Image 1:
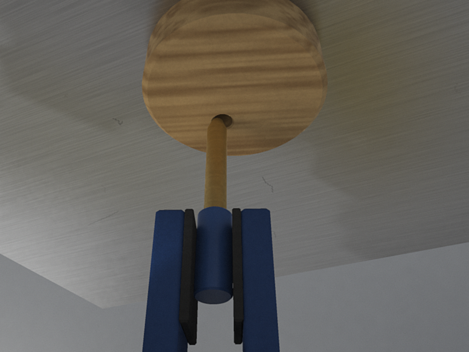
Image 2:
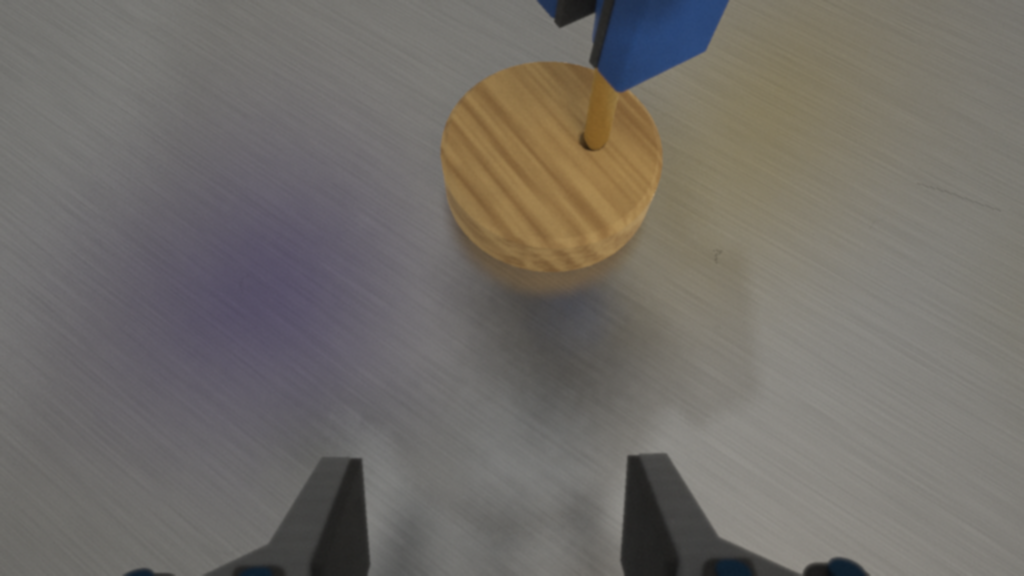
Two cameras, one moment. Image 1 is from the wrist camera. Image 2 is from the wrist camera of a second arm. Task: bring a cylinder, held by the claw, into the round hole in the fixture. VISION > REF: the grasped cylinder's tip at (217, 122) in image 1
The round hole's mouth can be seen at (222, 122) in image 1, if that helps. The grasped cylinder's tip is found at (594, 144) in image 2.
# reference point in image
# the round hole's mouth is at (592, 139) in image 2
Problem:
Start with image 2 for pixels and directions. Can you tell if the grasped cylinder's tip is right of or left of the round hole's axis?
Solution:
right
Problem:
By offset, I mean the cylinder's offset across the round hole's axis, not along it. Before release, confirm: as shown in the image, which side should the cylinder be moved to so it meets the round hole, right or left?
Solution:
Left
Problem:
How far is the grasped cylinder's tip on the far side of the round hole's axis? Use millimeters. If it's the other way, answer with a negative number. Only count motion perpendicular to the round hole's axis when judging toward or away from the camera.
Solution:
-1.6
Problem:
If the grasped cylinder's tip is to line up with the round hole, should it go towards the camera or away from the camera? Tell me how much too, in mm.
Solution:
1.6 mm away
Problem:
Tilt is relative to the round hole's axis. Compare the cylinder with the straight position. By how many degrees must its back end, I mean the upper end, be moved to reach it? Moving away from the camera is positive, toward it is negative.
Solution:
+2°
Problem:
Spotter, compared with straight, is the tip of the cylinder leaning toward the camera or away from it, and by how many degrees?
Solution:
Away from the camera, 2°
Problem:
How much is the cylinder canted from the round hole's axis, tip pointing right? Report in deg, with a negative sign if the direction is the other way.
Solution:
1
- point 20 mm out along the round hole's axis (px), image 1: (222, 166)
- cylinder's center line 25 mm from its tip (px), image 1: (215, 177)
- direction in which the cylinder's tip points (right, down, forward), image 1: [-0.01, -0.77, 0.63]
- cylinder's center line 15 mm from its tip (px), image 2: (601, 110)
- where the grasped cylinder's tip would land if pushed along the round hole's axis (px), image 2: (594, 144)
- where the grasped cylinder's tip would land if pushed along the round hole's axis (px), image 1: (217, 121)
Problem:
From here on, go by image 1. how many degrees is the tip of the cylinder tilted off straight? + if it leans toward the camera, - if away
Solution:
-2°
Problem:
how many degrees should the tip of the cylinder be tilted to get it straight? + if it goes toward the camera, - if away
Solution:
+2°
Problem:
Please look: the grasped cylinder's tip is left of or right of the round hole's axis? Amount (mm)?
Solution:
1.9 mm left
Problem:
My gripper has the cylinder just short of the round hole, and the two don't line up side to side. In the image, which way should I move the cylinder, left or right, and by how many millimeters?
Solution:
Right, 1.9 mm
